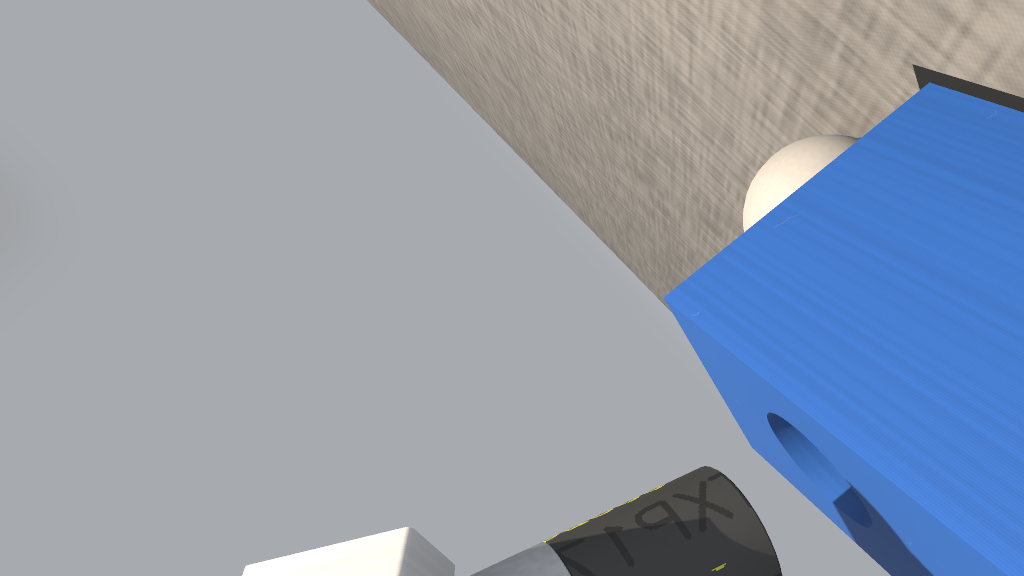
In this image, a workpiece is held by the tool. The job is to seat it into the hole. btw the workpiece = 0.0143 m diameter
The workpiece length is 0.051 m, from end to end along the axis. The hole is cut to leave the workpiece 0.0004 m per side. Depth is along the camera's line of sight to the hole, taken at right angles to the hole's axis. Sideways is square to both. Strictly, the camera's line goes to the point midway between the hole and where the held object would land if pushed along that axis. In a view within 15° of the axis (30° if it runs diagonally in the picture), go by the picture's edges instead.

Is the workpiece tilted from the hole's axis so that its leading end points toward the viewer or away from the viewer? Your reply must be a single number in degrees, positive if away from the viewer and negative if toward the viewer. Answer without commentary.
16
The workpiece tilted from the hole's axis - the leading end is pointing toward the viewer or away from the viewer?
away
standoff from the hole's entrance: 11.5 mm
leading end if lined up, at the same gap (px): (733, 539)
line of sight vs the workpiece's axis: 70°
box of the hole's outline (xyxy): [767, 412, 872, 528]
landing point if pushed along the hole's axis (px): (831, 457)
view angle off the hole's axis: 79°
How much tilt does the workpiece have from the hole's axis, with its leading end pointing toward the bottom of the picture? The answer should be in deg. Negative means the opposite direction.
12
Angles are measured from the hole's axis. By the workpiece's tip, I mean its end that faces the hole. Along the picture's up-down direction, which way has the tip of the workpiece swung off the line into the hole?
Downward
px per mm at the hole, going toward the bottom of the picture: 10.1
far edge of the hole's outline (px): (808, 477)
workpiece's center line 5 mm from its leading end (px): (694, 557)
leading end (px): (739, 534)
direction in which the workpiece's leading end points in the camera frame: [0.90, -0.35, 0.25]
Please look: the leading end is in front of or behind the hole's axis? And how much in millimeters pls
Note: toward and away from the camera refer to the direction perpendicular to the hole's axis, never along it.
9.4 mm in front
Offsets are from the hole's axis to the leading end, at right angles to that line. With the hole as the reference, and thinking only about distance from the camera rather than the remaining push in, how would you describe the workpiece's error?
Closer to the camera than the target
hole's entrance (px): (817, 469)
